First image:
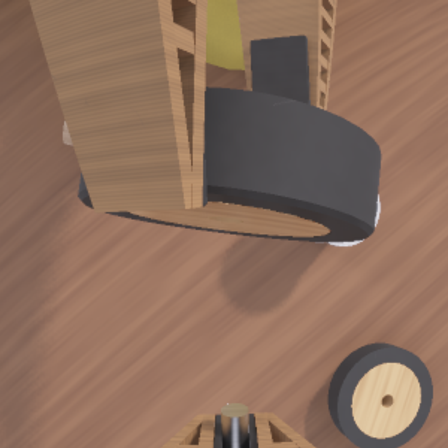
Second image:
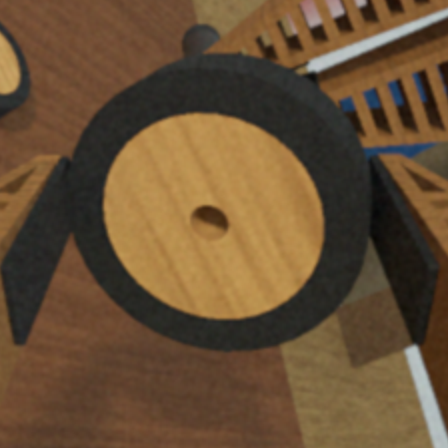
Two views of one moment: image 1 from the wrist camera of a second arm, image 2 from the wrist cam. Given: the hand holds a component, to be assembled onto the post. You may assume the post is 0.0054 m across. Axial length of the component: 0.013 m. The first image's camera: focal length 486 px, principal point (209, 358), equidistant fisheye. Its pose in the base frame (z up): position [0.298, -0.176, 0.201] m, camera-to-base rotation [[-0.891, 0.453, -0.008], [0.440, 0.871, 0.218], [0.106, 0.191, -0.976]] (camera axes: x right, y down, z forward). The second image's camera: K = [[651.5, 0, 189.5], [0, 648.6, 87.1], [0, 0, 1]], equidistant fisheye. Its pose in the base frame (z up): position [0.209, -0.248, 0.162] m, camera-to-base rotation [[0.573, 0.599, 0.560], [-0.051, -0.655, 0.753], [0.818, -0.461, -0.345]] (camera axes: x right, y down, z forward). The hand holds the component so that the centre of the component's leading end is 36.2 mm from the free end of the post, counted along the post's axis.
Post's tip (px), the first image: (234, 410)
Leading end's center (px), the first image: (225, 219)
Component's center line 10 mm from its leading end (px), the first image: (232, 161)
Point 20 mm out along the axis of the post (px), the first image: (231, 310)
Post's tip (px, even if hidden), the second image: (214, 121)
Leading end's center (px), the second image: (229, 191)
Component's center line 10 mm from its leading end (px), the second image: (214, 214)
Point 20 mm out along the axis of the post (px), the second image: (219, 154)
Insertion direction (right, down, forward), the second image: [-0.02, -0.27, 0.96]
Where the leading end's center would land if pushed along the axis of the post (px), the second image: (217, 122)
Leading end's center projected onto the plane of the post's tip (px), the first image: (232, 411)
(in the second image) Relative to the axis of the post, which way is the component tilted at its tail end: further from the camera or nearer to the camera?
Nearer
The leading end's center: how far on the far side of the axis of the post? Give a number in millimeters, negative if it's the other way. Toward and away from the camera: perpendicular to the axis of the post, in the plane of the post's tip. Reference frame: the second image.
0
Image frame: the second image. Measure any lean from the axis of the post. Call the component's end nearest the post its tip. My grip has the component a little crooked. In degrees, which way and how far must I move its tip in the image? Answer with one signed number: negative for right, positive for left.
16.9°
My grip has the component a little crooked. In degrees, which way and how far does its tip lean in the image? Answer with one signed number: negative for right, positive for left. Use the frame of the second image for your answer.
-16.9°
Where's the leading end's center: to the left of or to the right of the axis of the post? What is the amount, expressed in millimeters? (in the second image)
1 mm right
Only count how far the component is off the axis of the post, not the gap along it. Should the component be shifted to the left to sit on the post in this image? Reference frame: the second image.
Yes
